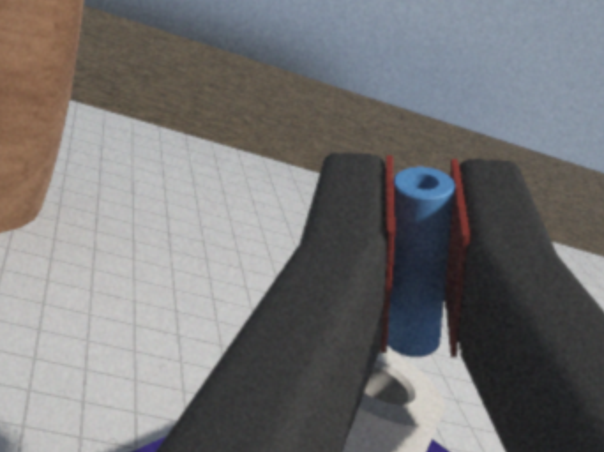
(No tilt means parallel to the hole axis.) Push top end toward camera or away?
away
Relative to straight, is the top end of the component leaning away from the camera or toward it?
It leans 17 degrees toward the camera.
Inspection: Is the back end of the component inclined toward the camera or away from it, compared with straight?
The back end is inclined 17° toward the camera.
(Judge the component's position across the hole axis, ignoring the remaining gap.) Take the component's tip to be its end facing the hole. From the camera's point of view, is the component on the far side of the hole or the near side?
The far side
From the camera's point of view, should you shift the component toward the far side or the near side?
The near side
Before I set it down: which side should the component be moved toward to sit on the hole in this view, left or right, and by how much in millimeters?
Left, 1.8 millimeters
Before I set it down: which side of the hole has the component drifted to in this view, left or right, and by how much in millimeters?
Right, 1.8 millimeters
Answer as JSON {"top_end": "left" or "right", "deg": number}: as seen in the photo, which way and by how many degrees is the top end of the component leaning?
{"top_end": "left", "deg": 15}
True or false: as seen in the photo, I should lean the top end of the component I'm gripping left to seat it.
False
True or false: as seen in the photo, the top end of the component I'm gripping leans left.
True
